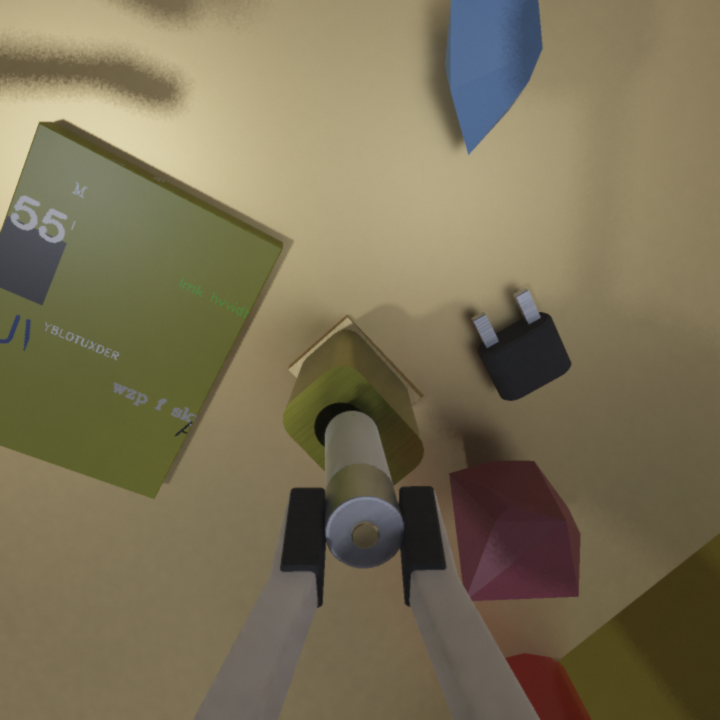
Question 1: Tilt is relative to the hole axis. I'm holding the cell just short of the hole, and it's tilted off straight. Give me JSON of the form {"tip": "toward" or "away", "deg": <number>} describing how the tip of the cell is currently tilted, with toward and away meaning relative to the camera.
{"tip": "away", "deg": 2.4}

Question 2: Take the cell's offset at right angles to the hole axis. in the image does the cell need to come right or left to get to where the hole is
left

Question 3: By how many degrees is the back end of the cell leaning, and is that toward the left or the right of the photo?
3.2°, toward the right.

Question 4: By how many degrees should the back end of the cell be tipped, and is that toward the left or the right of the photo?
3.2°, toward the left.
